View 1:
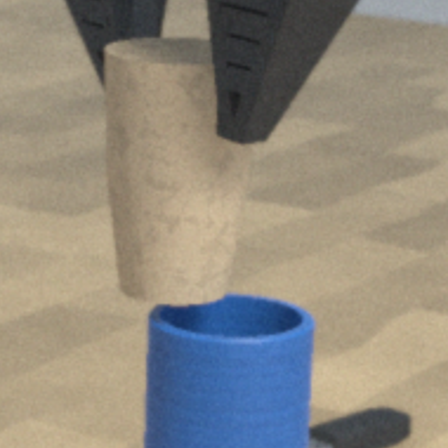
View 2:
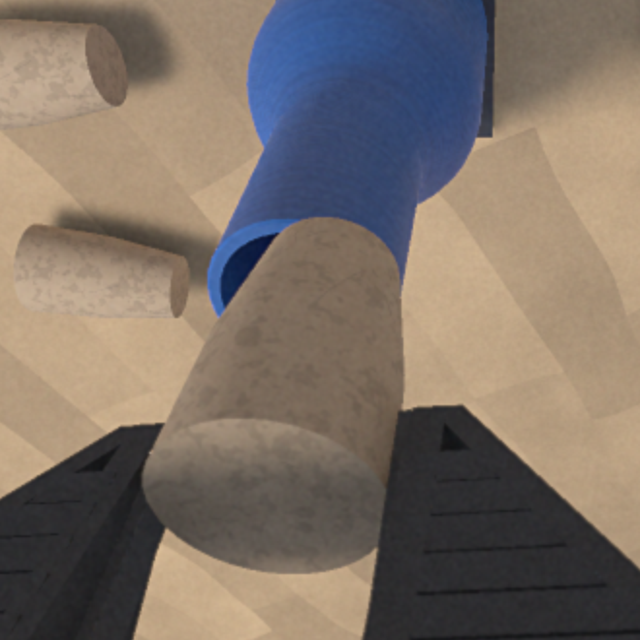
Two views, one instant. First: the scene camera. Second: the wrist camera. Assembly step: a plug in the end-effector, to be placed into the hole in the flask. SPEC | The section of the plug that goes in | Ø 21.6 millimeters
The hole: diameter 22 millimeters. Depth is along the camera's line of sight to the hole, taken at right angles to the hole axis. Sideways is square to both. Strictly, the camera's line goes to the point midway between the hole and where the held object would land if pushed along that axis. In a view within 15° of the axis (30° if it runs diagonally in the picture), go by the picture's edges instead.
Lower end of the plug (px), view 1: (173, 289)
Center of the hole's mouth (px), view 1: (231, 315)
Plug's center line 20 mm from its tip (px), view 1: (177, 162)
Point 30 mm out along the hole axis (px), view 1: (239, 123)
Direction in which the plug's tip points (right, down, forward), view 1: [-0.02, 0.96, 0.29]
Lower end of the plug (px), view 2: (334, 274)
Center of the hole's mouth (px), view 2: (303, 302)
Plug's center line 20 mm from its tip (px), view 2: (304, 381)
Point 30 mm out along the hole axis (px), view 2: (250, 469)
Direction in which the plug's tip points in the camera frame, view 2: [0.01, -0.70, 0.72]
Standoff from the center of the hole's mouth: 3.4 mm
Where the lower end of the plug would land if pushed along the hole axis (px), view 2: (338, 259)
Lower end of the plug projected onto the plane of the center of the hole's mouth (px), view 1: (172, 310)
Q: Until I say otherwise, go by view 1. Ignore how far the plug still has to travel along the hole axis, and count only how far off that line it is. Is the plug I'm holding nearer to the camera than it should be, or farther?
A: It's farther than it should be.
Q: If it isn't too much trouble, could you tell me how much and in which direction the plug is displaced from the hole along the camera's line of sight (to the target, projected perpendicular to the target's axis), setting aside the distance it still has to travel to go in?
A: 1.6 mm away from the camera
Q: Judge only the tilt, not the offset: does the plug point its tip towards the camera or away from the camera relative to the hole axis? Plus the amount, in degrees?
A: 0 degrees
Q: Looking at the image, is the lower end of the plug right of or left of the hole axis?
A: Left
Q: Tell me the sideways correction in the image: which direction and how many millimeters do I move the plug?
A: Right, 9.0 mm
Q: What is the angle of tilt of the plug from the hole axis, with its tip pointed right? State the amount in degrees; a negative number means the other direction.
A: 0
